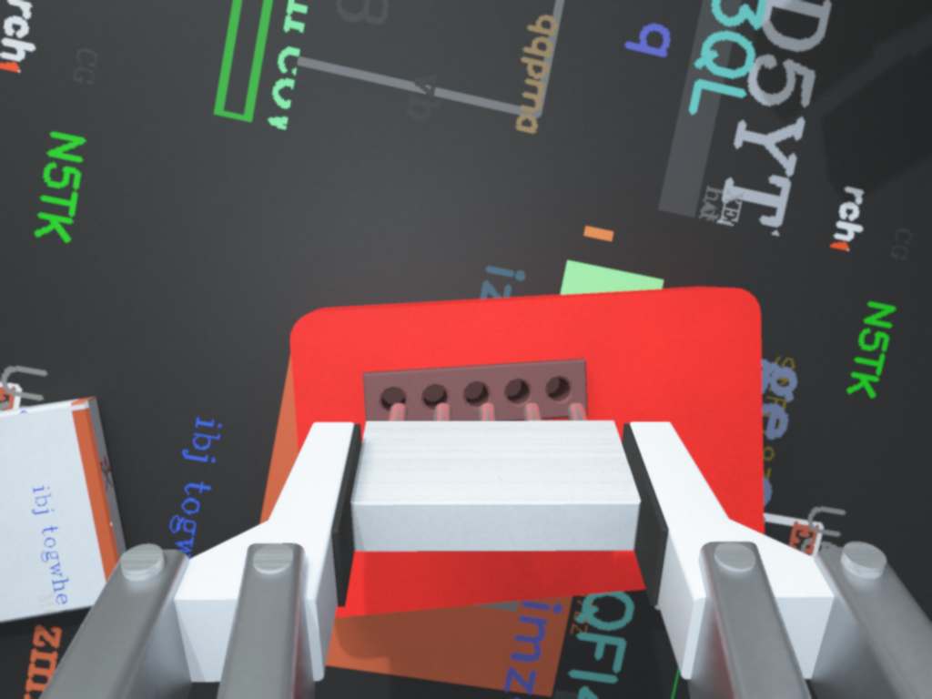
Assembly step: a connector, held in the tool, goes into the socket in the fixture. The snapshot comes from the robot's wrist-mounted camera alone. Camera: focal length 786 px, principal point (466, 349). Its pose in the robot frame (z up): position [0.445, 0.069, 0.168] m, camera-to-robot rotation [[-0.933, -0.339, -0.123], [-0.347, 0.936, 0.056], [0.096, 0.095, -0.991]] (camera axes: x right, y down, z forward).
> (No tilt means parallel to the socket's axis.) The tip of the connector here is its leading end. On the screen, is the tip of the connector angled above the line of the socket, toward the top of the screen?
Yes

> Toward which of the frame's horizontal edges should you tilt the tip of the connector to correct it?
Toward the bottom edge

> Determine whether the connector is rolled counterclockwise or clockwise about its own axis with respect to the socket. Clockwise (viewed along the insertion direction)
Clockwise

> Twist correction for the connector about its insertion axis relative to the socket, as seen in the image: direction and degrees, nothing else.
counterclockwise 2°

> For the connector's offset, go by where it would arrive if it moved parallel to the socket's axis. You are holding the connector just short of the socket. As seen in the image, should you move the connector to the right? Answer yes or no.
No

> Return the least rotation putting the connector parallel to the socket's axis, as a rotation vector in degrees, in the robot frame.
[21, 3, 0]

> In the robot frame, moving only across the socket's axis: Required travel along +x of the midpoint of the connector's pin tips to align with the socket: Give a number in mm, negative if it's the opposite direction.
1.3

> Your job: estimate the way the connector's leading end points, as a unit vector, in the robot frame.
[0.05, -0.36, -0.93]

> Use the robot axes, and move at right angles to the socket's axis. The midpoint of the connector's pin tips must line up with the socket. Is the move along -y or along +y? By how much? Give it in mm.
-y, 1.0 mm

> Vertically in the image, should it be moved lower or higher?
Higher
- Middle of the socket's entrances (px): (477, 395)
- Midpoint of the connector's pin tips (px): (487, 410)
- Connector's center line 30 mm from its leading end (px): (494, 516)
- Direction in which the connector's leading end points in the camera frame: [-0.01, -0.45, 0.89]

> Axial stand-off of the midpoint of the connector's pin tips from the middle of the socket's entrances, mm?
Hard to tell from nearly end-on: roughly 4 to 21 mm. A look from the side would help.
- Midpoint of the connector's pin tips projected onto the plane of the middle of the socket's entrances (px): (481, 402)
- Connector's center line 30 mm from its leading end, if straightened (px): (513, 446)
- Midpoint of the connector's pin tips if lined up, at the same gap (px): (482, 403)
